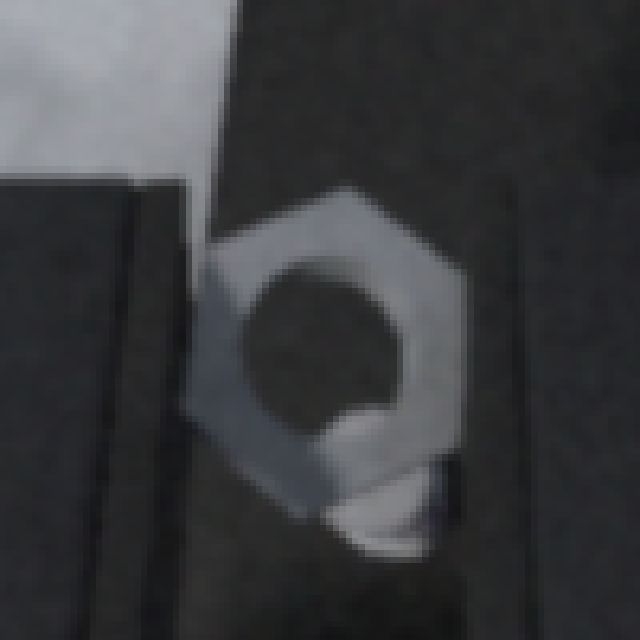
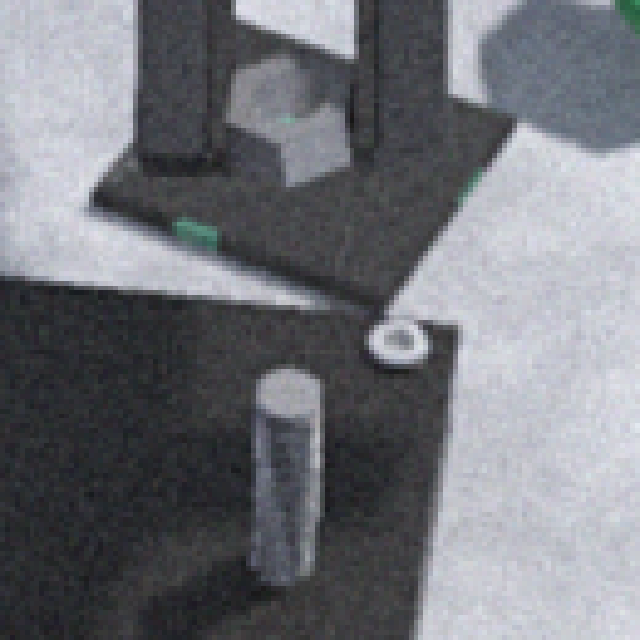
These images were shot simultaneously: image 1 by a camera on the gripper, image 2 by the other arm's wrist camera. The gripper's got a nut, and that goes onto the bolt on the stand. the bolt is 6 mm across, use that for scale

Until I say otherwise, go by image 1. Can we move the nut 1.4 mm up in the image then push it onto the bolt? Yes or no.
No. That move goes the wrong way. Tilt the nut's top 8° left, pivoting on its leading end. Shift the nut 1.4 mm down in the image. Then push it straight on.
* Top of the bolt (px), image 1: x=371, y=470
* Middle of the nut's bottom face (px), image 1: x=319, y=363
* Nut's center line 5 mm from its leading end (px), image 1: x=329, y=347
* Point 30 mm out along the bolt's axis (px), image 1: x=322, y=405
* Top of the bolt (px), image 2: x=288, y=392
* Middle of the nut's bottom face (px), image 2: x=297, y=142
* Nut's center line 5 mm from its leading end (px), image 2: x=289, y=96
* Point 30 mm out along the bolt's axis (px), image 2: x=297, y=140
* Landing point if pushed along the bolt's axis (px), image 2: x=288, y=404
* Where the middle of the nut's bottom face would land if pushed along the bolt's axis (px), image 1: x=371, y=439
